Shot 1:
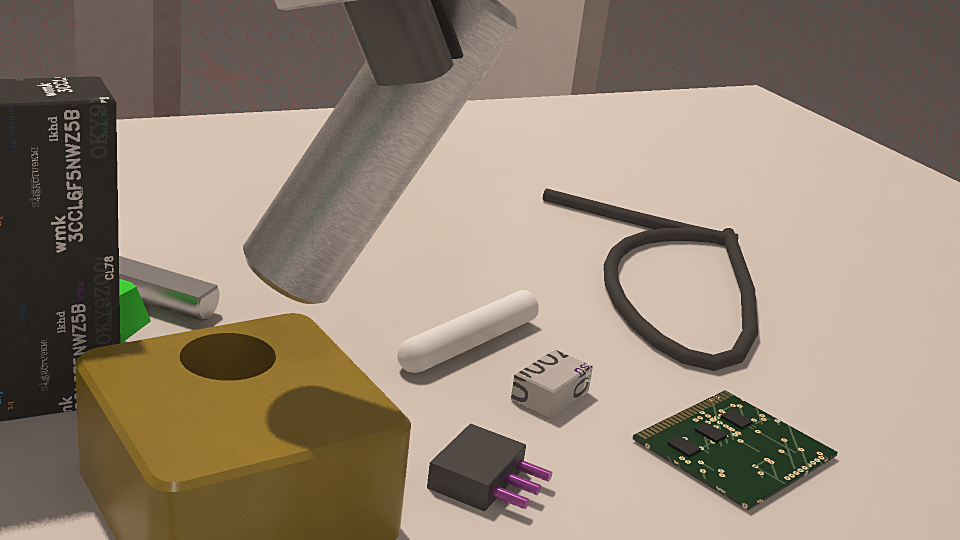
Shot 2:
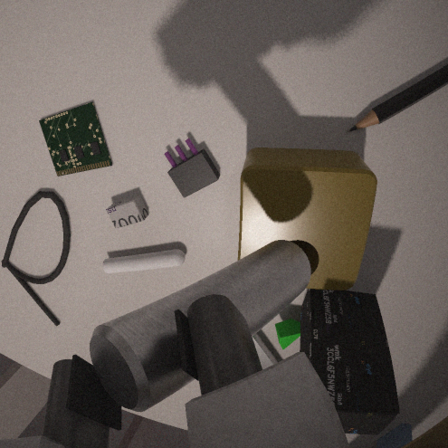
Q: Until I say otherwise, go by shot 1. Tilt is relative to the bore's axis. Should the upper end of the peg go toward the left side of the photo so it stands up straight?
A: Yes
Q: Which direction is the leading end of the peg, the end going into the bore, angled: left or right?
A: left
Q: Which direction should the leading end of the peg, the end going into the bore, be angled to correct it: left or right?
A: right
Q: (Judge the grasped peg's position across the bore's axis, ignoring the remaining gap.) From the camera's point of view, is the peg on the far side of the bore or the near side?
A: The near side
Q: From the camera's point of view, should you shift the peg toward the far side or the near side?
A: The far side
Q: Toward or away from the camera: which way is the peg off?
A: Toward the camera
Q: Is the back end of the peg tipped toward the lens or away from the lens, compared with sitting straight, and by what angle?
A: Away from the lens, 3°
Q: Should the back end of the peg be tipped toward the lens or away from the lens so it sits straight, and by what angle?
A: Toward the lens, 3°
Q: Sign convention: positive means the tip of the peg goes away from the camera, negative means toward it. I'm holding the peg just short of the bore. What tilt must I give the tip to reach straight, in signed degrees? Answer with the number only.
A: 3
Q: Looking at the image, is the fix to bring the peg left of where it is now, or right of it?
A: The fix is to bring it left.
